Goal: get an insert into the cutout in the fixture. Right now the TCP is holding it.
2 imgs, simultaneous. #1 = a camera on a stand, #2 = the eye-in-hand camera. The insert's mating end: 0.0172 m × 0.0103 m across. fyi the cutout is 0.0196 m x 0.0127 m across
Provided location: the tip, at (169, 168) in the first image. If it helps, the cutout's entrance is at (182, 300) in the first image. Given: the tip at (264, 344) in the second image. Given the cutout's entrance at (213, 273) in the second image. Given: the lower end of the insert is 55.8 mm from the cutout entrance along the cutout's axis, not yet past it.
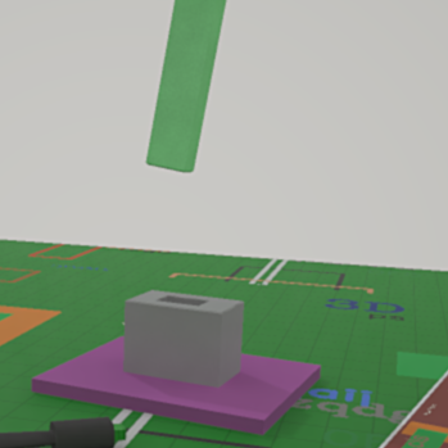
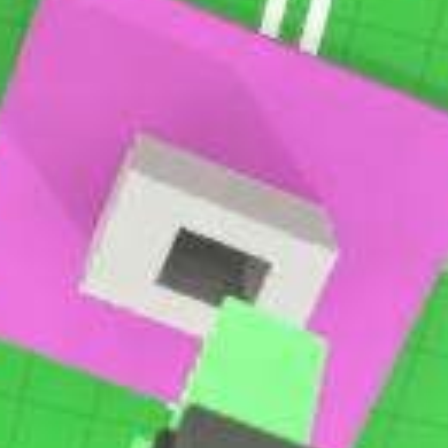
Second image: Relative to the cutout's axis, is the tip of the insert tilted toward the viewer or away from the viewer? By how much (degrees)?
1 degree away
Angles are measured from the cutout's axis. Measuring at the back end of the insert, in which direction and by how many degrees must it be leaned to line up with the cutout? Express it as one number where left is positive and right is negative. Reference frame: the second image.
-9°
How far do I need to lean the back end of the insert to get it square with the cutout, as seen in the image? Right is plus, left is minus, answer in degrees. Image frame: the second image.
9°
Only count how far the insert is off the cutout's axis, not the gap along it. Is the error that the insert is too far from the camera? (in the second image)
No
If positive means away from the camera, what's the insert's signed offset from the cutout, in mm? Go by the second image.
-7 mm
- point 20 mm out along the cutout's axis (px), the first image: (184, 254)
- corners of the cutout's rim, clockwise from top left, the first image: (155, 300), (167, 295), (209, 300), (198, 305)
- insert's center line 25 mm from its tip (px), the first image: (181, 106)
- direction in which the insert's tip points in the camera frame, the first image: [-0.17, 0.96, 0.23]
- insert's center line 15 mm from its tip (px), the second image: (253, 380)
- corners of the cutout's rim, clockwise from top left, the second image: (179, 226), (272, 263), (246, 320), (155, 283)
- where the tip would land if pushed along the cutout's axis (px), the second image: (252, 237)
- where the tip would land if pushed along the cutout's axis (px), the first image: (164, 303)
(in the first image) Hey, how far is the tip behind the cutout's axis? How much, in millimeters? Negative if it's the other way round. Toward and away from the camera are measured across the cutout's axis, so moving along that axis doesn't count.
-7
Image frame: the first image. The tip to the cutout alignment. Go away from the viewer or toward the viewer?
away
